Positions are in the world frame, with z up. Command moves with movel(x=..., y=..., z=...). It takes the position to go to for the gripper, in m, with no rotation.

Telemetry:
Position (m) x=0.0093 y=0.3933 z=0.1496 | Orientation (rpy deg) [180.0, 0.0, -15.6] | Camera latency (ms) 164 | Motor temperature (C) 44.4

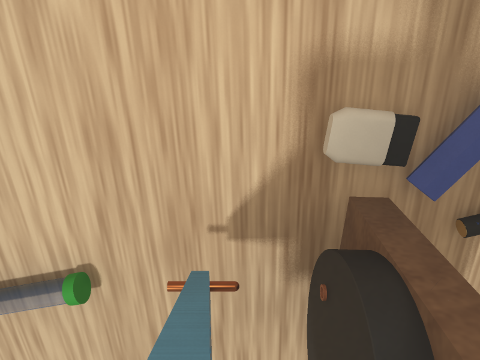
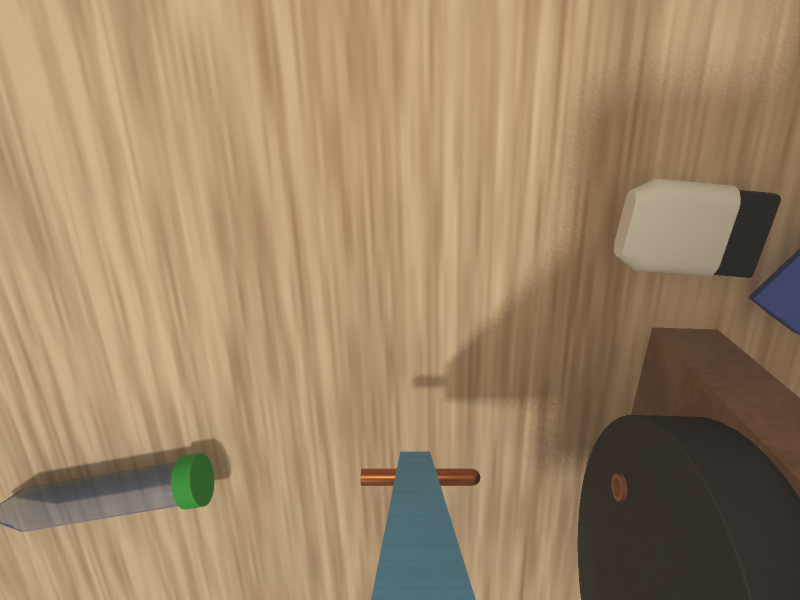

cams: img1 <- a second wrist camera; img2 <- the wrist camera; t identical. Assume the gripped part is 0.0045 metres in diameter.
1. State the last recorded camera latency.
164 ms
